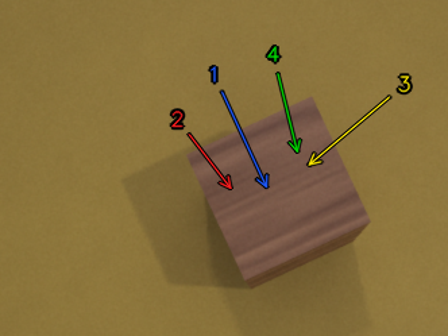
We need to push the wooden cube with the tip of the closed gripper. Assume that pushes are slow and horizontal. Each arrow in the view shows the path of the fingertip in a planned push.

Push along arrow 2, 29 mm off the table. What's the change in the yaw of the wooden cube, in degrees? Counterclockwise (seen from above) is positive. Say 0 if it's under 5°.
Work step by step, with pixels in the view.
The push goes from (189, 134) to (230, 188).
In the view, it goes mostly down.
The center of mass is at (278, 202).
The push's line passes left of the center of mass.
Pushing down, left of the center of mass, turns it counterclockwise.
Answer: 24
